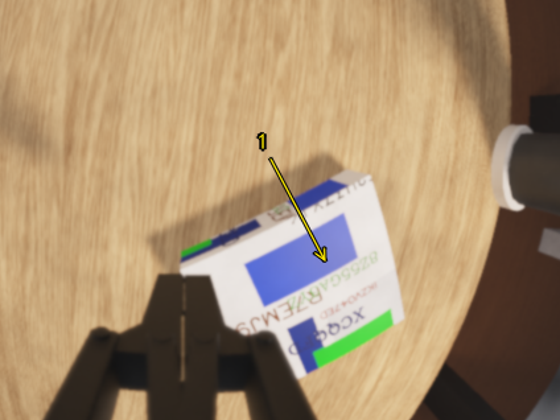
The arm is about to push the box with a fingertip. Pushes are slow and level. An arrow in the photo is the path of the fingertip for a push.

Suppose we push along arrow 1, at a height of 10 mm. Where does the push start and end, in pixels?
From (270, 158) to (324, 260)

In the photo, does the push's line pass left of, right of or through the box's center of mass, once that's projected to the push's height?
Right of it

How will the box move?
It slides, and turns clockwise by about 25° (seen from above).
